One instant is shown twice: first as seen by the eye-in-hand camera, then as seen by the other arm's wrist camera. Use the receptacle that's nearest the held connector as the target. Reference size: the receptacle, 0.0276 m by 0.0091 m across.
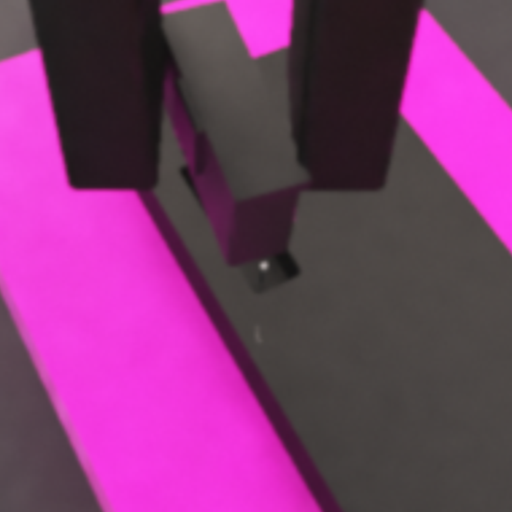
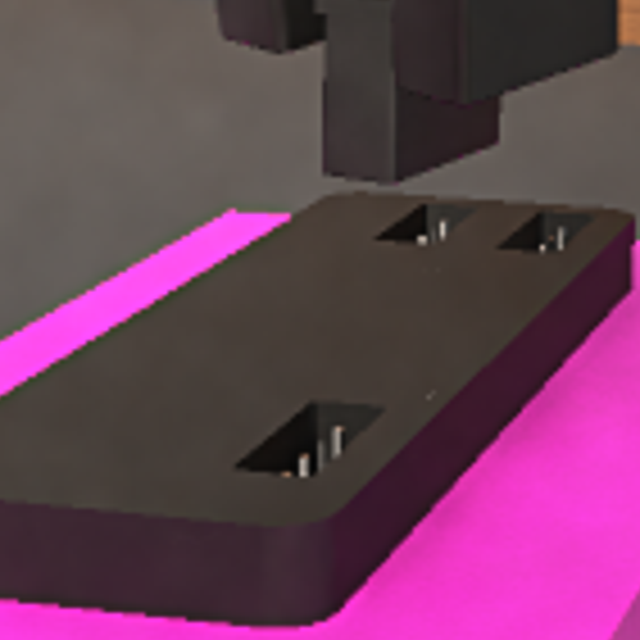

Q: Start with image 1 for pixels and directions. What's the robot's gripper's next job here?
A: Roll the held connector 9° counterclockwise, as seen from its top. Shift the held connector 3.2 mm right and 11.2 mm away from the camera. Then push it straight in.
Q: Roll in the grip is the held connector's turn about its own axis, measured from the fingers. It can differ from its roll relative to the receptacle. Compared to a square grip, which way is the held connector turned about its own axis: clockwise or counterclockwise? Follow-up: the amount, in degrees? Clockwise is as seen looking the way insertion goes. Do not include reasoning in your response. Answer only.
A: counterclockwise, 20°
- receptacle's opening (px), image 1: (238, 219)
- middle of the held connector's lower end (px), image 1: (224, 175)
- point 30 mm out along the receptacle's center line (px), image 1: (257, 110)
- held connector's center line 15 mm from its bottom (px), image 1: (228, 107)
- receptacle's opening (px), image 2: (312, 436)
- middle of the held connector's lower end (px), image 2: (413, 159)
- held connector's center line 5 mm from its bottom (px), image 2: (414, 110)
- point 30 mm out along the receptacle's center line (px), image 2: (308, 156)
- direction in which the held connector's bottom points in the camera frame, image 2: [-0.06, 0.91, 0.41]
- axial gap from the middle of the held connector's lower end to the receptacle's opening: 29.1 mm
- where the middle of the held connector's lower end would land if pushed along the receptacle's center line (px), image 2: (412, 426)
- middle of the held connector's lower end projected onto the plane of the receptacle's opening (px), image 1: (210, 274)
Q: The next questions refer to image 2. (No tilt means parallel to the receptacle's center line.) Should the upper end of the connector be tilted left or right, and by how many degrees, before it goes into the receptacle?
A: Left, 2 degrees
